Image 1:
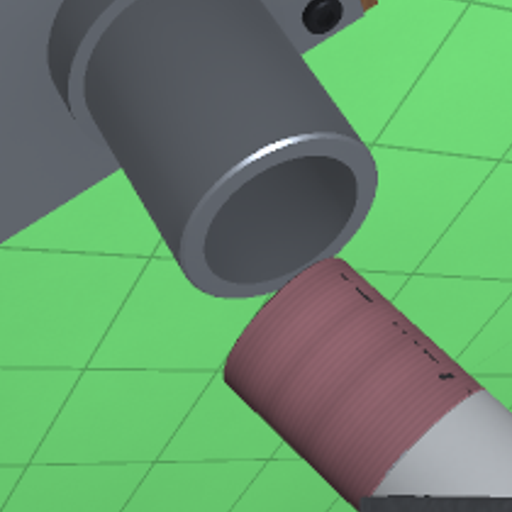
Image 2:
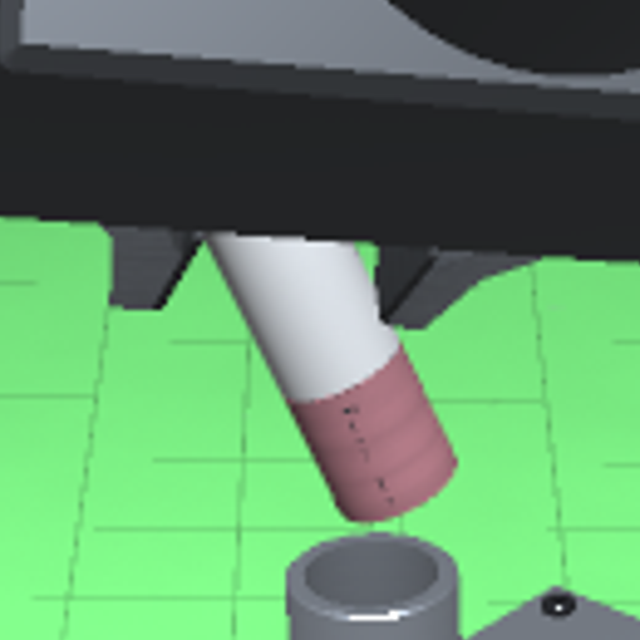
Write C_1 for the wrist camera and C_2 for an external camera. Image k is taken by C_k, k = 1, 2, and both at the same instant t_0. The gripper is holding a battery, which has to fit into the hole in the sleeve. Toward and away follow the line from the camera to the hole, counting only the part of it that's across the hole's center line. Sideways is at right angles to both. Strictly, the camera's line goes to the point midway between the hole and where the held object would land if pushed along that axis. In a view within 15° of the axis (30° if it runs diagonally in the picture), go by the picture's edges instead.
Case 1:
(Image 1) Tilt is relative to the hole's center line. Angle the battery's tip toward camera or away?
away
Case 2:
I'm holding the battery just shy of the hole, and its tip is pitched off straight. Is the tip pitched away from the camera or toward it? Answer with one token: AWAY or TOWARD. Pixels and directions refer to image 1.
TOWARD
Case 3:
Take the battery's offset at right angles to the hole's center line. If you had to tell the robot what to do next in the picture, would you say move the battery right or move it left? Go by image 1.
I'd say move it right.
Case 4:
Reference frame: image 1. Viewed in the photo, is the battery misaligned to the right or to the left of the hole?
Left
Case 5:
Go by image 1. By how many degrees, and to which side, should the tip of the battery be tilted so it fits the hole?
14° to the right
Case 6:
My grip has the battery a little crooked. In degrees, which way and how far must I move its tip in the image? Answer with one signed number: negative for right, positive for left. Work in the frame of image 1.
-14°
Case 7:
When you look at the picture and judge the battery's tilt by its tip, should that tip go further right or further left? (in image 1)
The tip should go further right.
